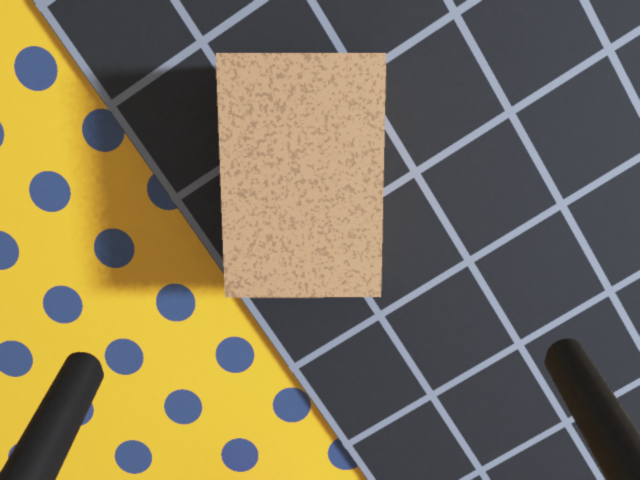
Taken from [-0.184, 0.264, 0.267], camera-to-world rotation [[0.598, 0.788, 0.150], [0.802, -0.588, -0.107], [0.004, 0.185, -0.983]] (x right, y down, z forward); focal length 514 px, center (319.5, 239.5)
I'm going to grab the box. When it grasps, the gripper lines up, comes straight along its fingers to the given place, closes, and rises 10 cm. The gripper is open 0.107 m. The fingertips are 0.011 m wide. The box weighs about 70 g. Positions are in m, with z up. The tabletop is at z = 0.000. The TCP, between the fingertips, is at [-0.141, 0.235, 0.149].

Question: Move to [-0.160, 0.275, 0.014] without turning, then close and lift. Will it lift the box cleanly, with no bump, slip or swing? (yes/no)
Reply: no

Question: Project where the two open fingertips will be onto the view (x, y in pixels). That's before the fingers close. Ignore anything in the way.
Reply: [255, 172] and [475, 166]
